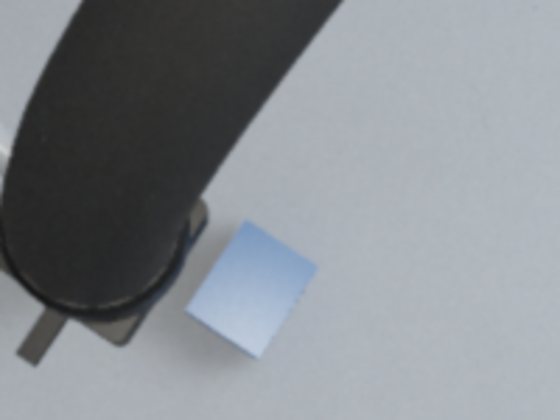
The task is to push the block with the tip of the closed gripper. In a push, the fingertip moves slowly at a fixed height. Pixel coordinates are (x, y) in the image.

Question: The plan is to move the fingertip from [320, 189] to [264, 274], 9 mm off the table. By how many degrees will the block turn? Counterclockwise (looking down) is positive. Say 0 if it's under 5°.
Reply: 0
